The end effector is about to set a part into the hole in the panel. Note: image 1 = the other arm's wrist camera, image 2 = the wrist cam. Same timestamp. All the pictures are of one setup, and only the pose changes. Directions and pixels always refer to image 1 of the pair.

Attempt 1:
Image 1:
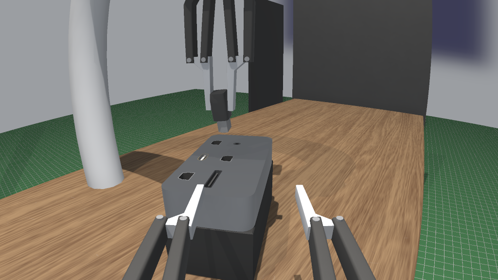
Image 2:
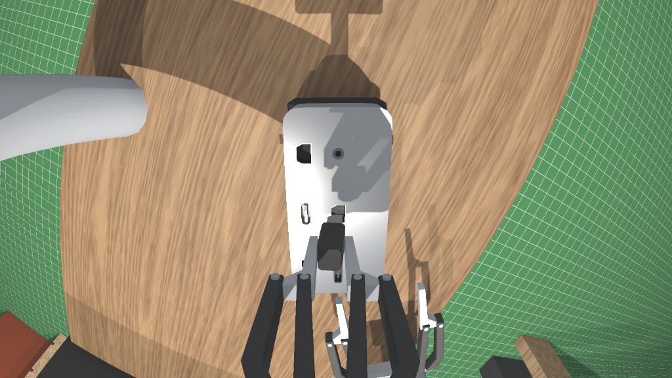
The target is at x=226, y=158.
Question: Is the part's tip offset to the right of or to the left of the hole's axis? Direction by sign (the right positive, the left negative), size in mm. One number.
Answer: -1
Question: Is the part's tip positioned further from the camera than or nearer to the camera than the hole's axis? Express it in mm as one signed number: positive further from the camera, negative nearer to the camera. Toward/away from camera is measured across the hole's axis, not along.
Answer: 6
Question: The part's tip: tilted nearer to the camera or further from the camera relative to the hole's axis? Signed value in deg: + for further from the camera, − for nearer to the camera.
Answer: 6
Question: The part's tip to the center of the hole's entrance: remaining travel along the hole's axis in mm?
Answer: 29 mm

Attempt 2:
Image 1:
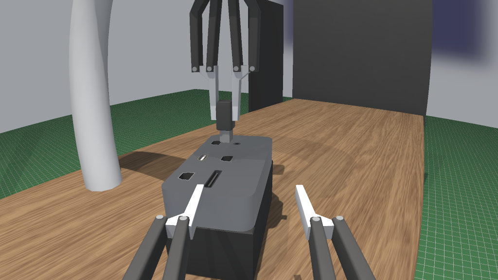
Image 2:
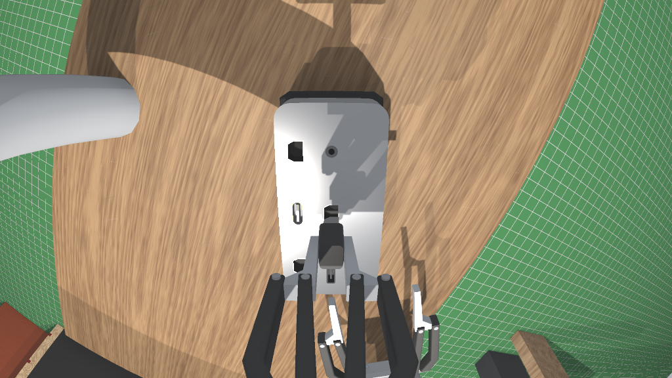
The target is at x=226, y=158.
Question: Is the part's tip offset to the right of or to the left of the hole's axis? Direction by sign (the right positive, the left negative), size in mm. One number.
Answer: 0
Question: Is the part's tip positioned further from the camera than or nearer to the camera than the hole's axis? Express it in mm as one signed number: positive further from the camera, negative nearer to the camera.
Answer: 0
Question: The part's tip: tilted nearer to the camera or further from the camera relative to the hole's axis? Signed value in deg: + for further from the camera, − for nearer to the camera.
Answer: 0
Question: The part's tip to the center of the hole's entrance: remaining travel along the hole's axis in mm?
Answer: 19 mm

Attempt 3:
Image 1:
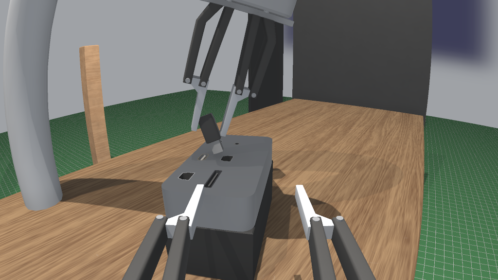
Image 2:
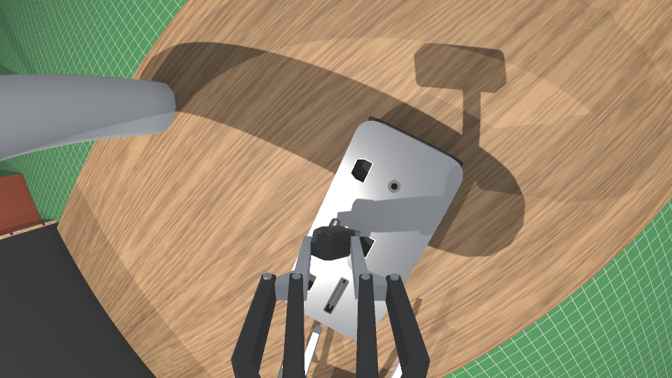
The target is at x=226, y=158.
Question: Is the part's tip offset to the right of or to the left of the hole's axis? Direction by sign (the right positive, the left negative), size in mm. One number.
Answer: -8
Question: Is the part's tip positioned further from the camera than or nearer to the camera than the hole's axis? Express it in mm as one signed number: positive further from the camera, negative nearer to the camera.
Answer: 5
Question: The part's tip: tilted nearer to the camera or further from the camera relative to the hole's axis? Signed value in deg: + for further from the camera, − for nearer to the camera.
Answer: -9
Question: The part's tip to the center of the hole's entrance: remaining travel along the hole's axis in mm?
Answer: 6 mm
